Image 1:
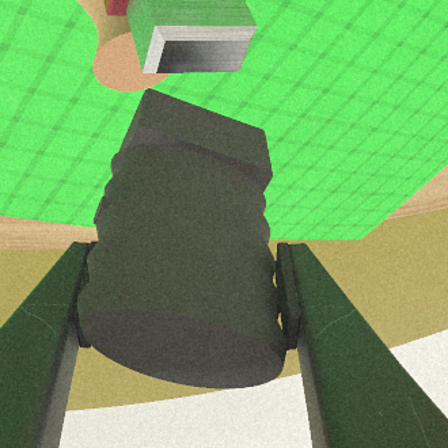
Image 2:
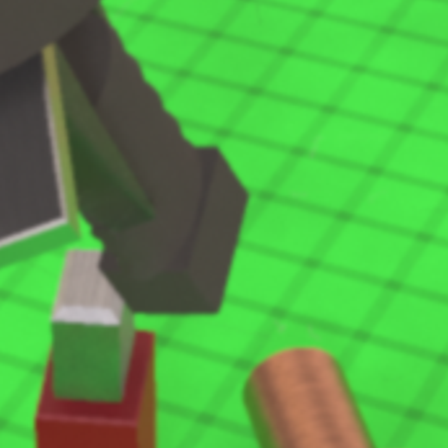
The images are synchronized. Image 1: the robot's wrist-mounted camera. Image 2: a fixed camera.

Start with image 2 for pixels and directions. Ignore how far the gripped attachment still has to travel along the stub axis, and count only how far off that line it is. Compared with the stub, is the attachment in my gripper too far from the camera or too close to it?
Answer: It's too close to the camera.
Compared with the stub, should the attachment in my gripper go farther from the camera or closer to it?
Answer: It should go farther from the camera.
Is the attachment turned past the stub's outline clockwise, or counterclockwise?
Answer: clockwise
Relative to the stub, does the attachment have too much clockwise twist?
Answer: Yes.
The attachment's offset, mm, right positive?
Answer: 18.2 mm
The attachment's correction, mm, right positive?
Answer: -18.2 mm
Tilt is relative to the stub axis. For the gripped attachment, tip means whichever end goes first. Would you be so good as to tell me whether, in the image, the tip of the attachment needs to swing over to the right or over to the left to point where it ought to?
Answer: It needs to swing 22° over to the left.
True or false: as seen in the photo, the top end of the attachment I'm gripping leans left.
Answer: True
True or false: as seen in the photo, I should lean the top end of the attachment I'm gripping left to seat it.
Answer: False
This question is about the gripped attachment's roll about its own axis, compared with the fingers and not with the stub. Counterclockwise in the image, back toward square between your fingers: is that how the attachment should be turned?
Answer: Yes
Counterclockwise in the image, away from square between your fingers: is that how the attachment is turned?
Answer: No
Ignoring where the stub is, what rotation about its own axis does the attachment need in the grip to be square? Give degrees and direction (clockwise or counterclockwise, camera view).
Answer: 23° counterclockwise
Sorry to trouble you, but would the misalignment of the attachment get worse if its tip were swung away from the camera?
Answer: Yes
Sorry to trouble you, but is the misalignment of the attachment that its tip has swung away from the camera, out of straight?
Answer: Yes
